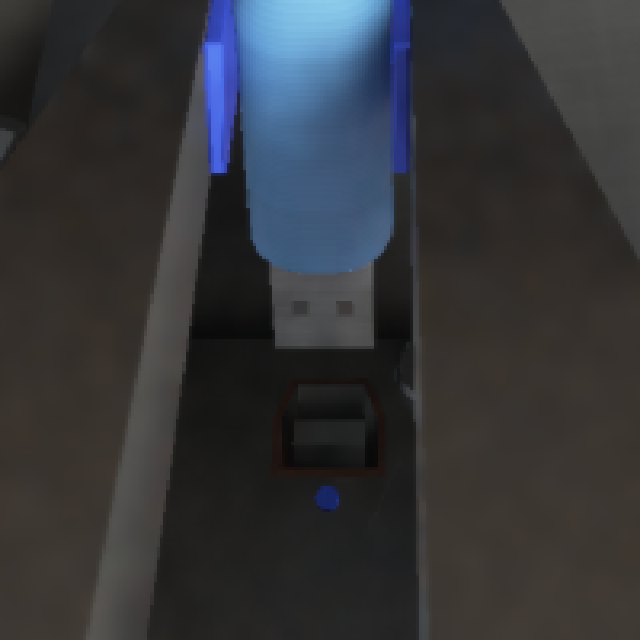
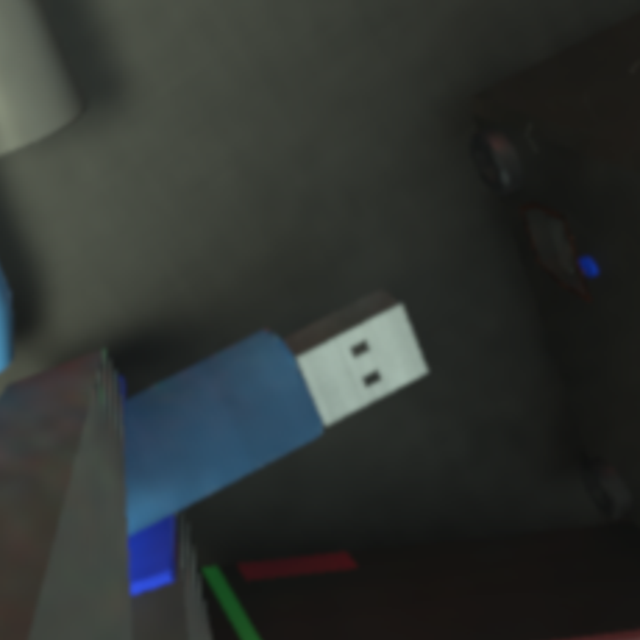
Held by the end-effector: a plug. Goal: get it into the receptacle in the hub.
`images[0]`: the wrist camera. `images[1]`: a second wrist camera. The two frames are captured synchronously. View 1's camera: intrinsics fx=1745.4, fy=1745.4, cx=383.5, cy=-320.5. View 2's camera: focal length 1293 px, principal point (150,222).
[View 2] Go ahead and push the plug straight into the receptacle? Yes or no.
Yes. It's lined up and straight, so guide it straight in.
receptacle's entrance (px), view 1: (329,426)
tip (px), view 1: (326,309)
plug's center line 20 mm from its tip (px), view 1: (319,155)
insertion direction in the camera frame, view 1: [0.00, 0.80, 0.60]
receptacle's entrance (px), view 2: (552,246)
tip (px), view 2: (400,325)
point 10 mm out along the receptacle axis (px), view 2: (468,290)
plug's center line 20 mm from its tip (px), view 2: (224,416)
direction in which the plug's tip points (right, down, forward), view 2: [0.89, -0.44, 0.11]
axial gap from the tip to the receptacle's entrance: 17.8 mm
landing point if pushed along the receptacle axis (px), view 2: (552,246)
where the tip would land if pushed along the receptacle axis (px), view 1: (330,426)
